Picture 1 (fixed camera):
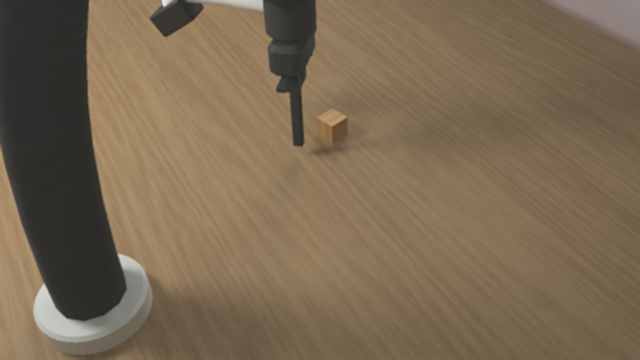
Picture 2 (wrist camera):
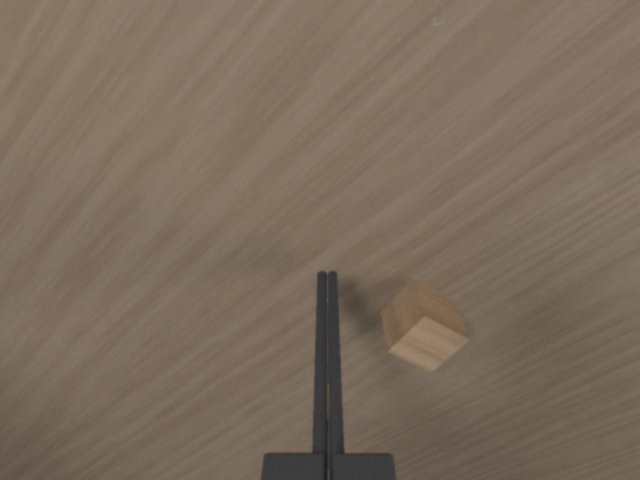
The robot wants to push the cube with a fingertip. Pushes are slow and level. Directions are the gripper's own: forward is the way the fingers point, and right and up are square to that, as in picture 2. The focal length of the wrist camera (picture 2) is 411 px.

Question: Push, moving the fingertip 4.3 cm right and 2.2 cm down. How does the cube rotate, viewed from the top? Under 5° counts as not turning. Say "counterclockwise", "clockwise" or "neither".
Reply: clockwise

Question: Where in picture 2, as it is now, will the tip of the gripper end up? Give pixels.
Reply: [430, 322]

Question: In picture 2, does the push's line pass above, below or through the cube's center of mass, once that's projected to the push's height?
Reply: Above it

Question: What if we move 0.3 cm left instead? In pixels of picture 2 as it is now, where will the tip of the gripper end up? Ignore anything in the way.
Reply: [320, 281]
